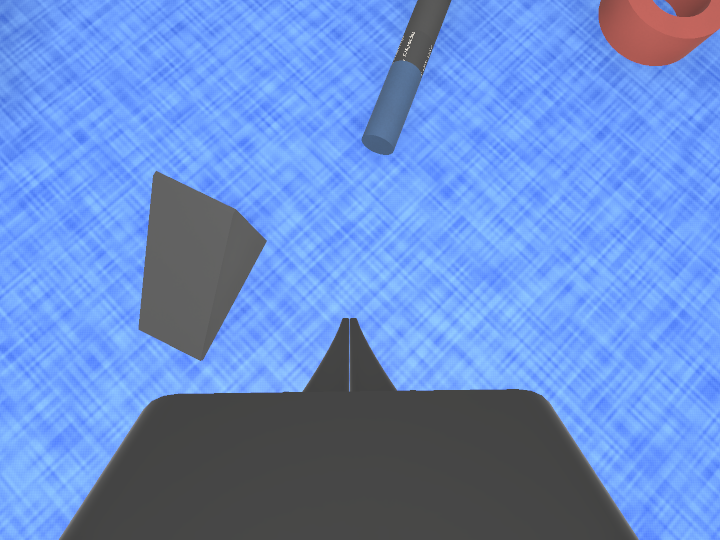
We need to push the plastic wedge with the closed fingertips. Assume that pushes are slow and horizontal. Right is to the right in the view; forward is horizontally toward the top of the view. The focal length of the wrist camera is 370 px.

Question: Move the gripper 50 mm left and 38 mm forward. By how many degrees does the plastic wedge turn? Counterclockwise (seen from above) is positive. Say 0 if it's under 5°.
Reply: 17

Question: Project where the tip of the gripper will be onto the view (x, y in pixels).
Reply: (234, 246)

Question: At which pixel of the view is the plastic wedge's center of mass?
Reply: (201, 260)

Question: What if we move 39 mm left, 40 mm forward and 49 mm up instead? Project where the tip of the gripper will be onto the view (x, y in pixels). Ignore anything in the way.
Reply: (224, 207)

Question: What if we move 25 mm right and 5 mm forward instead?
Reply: (407, 322)
